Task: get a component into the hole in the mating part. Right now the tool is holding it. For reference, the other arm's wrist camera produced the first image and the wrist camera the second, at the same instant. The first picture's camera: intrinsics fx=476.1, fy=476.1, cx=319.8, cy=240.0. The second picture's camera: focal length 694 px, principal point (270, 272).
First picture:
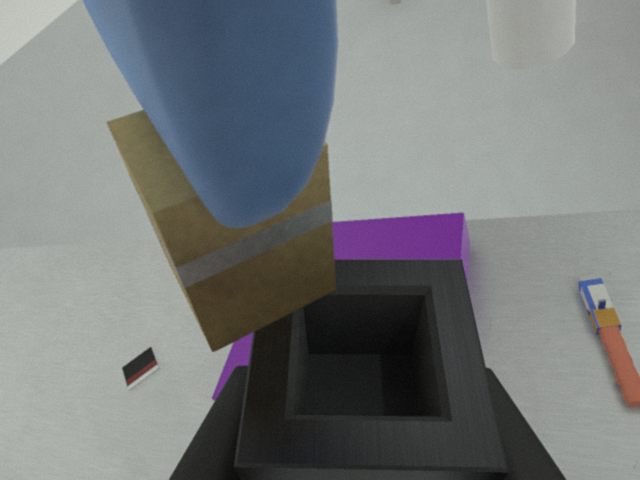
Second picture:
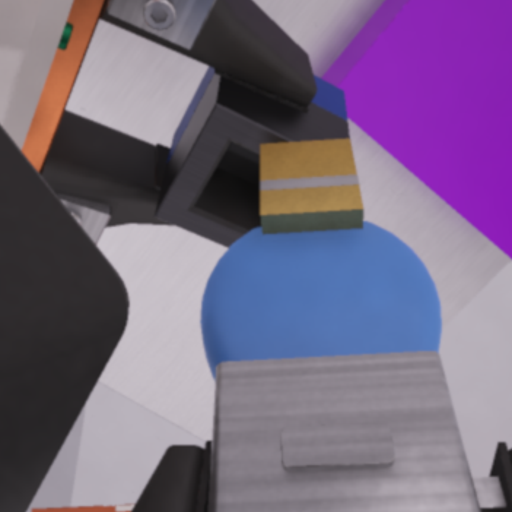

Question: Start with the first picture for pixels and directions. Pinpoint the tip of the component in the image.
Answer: (249, 278)
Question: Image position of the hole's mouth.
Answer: (365, 346)
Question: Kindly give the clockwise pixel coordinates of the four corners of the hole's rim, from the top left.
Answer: (301, 290), (425, 290), (443, 413), (292, 411)
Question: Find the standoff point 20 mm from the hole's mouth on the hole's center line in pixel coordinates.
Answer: (370, 253)
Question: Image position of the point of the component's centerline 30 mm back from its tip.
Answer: (192, 62)
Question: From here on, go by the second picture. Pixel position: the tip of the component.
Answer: (306, 176)
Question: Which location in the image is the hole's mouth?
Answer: (250, 195)
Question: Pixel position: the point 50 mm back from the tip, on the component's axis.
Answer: (324, 374)
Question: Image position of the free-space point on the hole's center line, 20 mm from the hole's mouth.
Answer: (246, 255)
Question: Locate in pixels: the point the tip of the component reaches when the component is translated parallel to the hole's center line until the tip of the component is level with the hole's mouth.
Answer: (305, 150)
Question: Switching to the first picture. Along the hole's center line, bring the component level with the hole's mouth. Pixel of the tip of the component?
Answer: (259, 317)
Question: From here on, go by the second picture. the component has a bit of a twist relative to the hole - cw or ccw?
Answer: ccw
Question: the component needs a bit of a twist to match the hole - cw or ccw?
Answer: cw
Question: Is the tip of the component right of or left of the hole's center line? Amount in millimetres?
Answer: right, 11.4 mm
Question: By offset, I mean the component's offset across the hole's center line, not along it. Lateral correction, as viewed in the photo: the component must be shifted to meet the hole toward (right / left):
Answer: Left
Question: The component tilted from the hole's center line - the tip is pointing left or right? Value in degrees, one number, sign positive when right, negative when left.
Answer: -2
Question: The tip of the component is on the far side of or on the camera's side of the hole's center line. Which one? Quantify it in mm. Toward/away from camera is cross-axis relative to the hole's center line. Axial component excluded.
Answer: camera's side, 11.6 mm
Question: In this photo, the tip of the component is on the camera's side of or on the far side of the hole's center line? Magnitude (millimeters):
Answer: camera's side, 11.6 mm
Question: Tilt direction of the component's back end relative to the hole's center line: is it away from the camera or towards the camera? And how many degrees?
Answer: 0°
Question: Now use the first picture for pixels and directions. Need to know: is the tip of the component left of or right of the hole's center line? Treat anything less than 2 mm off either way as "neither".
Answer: left
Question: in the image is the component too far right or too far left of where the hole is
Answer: too far left
